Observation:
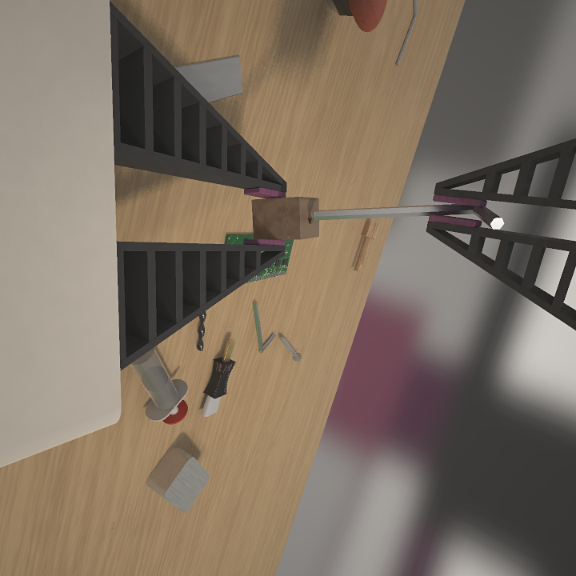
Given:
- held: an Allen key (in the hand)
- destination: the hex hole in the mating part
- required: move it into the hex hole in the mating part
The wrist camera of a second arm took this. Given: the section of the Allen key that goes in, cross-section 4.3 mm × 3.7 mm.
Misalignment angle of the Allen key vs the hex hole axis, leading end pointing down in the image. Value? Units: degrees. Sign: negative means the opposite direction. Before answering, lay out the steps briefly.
Leading end at [313, 215]
50 mm back along its center line: [440, 210]
If it were straight, that would be at [442, 211]
The difference has a component of 1.8 px up in the image
At about 2.77 px/mm, that's 1.8 / 2.77 = 0.6 mm
Its back end leans asin(0.6 / 50) = 1° that way, so its leading end points down in the image
=> 1

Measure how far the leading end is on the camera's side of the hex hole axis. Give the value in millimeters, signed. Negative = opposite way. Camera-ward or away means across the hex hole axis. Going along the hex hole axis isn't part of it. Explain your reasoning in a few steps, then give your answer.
Leading end at [313, 215], hex hole at [310, 218]
Gap along the axis ≈ 2.9 mm
Pushed straight in, it lands at [307, 215]
Its miss has a component of 3.2 px closer to the camera
Scale that way ≈ 1.06 px/mm
Offset = 3.2 / 1.06 = 3.0 mm
=> 3.0

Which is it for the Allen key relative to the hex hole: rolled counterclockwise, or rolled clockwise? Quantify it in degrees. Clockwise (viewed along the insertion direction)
Unclear from this view: somewhere between 14° clockwise and 31° counterclockwise. I'd look again from closer, or from another side.

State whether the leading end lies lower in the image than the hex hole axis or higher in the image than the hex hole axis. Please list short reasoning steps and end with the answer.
Leading end at [313, 215], hex hole at [310, 218]
Gap along the axis ≈ 2.9 mm
Pushed straight in, it lands at [307, 215]
Its miss has a component of 2.5 px up in the image
Scale that way ≈ 2.4 px/mm
Offset = 2.5 / 2.4 = 1.0 mm
=> Higher

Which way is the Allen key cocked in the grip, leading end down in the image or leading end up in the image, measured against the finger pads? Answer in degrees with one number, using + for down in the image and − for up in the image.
9

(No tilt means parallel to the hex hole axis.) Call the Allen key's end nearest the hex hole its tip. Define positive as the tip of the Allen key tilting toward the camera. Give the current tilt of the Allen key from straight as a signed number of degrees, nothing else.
19

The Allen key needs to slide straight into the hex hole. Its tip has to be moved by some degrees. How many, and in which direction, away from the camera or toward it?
19 degrees, away from the camera.
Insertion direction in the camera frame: [-0.87, -0.07, 0.48]
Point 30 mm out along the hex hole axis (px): [380, 216]
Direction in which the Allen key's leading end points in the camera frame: [-0.98, 0.01, 0.18]
